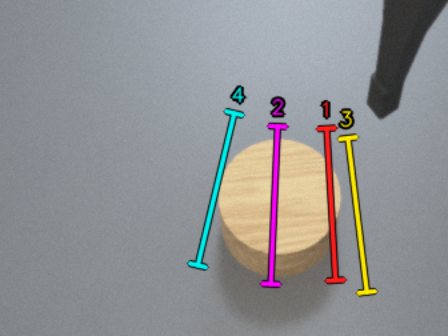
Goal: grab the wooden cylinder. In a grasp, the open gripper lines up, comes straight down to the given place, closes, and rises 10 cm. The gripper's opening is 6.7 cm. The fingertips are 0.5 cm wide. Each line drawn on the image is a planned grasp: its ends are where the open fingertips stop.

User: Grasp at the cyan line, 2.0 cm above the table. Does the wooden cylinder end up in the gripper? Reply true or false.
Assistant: false
